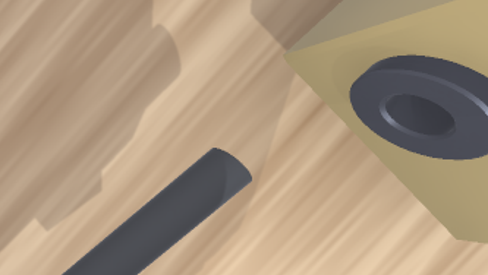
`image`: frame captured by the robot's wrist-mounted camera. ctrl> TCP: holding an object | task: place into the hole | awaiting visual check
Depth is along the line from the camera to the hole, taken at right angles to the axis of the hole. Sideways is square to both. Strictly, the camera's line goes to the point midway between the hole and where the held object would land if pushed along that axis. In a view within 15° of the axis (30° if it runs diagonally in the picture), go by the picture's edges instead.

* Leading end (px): x=230, y=165
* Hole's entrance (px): x=415, y=117
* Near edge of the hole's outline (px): x=433, y=104
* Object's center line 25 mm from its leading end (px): x=115, y=261
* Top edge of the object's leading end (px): x=210, y=149
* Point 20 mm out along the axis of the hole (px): x=312, y=207
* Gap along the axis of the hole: 22 mm
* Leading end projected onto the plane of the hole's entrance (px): x=330, y=75
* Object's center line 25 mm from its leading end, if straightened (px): x=119, y=264

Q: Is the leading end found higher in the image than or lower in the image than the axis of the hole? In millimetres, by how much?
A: Higher, 13 mm

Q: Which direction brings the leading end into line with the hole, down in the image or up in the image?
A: Down

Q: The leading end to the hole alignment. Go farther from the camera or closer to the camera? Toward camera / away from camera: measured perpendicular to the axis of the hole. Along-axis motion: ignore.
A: Closer

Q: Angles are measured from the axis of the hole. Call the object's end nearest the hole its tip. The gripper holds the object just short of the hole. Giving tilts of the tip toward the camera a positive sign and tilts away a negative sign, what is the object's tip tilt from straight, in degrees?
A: +3°

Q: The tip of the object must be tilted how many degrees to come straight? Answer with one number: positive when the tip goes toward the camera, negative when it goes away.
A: -3°
